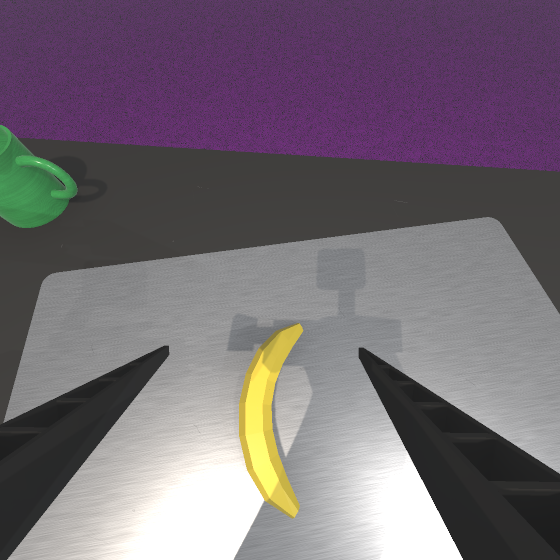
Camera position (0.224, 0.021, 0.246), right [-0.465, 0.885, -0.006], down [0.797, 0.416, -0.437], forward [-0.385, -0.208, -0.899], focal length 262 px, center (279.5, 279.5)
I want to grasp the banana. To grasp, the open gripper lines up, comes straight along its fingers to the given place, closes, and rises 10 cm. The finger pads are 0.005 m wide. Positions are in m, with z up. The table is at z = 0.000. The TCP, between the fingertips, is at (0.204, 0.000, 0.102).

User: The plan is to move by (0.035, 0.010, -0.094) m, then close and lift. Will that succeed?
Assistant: Yes

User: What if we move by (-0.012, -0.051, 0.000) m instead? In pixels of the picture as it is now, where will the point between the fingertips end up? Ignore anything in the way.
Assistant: (199, 292)

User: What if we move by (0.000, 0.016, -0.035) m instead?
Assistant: (289, 373)

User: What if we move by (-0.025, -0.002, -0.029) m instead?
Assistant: (281, 325)

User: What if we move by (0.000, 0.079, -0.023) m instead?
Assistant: (389, 426)

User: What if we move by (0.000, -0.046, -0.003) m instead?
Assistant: (195, 315)

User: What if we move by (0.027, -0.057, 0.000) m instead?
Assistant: (148, 347)

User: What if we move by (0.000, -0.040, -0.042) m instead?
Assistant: (218, 336)

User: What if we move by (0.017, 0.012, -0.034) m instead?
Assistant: (270, 395)
